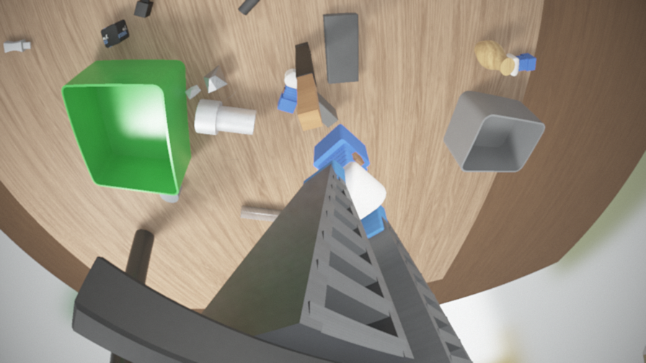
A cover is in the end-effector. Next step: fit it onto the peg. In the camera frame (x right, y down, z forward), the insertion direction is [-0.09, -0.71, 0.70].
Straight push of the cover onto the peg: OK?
Not yet. Swing the cover's rear end 4° right and 8° to the far side, pivoting on its leading end. Roll it 32° clockwise, as seen from its rear end. Shift the cover 13.3 mm left and 3.6 mm to the far side. Then push it straight on.

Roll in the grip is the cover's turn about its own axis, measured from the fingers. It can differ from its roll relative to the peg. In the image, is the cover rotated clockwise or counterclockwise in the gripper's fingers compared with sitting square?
counterclockwise
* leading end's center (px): [340, 146]
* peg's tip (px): [310, 120]
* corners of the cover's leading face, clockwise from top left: [313, 147], [340, 122], [366, 146], [339, 168]
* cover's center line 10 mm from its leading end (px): [341, 158]
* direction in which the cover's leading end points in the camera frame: [0.00, -0.62, 0.79]
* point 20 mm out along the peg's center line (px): [312, 140]
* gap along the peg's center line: 33.6 mm
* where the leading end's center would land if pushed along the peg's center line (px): [331, 111]
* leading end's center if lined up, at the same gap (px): [314, 156]
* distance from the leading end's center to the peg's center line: 13.7 mm
